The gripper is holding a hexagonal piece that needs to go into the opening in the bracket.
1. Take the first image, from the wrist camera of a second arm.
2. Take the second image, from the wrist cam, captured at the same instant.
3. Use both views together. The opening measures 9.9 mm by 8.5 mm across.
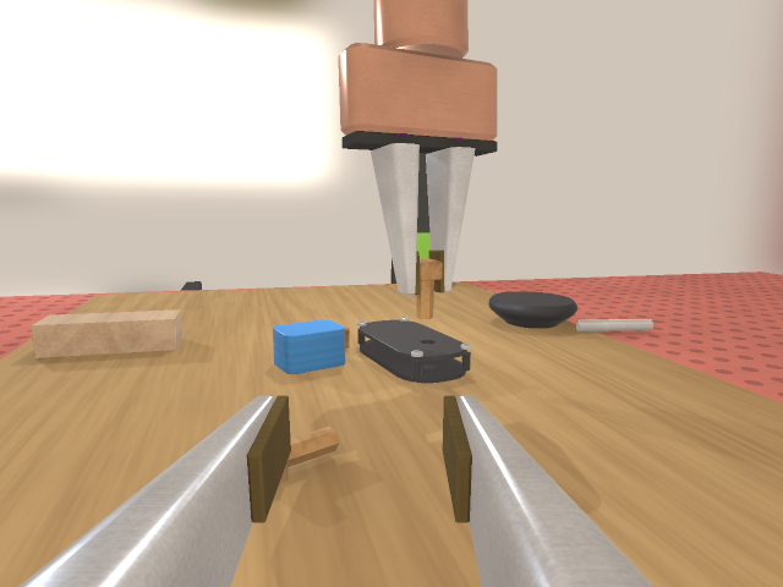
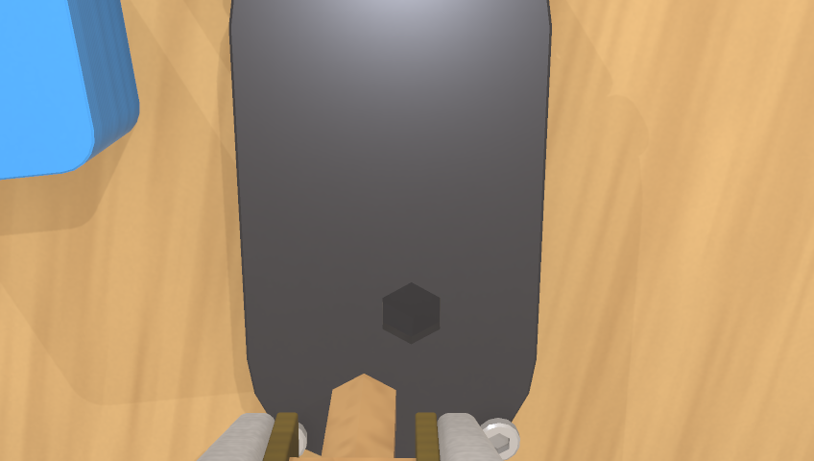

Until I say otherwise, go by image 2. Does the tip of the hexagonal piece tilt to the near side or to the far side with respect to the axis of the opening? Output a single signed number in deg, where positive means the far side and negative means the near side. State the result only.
-0.8

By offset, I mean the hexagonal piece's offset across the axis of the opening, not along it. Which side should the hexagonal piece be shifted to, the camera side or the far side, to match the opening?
The camera side, 6.4 mm.

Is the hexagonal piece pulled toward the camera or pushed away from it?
pushed
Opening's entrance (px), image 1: (427, 341)
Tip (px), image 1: (424, 317)
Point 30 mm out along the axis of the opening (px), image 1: (429, 292)
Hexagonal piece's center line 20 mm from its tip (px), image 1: (425, 283)
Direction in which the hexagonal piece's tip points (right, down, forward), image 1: [-0.01, 0.98, 0.20]
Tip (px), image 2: (364, 406)
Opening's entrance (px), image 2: (411, 313)
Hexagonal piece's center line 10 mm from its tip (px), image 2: (360, 446)
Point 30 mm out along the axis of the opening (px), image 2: (413, 412)
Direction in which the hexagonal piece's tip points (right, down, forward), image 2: [0.01, -0.31, 0.95]
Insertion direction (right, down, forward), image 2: [0.00, -0.30, 0.96]
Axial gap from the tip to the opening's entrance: 16.9 mm
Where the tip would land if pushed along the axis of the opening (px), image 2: (368, 352)
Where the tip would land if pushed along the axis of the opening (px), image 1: (424, 345)
